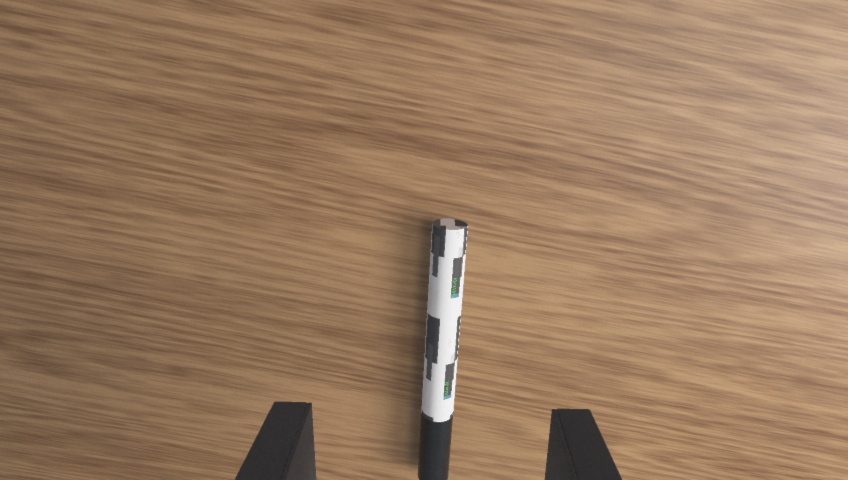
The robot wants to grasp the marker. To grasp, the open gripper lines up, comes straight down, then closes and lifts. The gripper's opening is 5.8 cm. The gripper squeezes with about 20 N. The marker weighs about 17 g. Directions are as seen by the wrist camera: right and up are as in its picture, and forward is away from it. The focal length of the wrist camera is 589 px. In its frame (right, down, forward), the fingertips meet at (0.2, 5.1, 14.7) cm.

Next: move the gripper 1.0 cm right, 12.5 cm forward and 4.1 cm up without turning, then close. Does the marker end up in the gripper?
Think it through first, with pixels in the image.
Open fingertips: (386, 261) and (512, 264)
Their height above the table: 0.6 cm
Way in: clear.
The fingers overlap it by 1.0 cm from their tips.
Width at the pads: 1.6 cm
Once gripped, the pads press on it head-on.
Weight: about 17 g
Center of mass: (440, 360), 5.1 cm horizontally from the middle of where it's gripped
The pads can hold that.
Answer: Yes.

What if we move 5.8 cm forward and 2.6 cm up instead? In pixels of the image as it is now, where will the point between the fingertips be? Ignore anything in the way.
(428, 313)

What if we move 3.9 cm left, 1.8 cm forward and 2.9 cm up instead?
(290, 319)

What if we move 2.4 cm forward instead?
(429, 416)
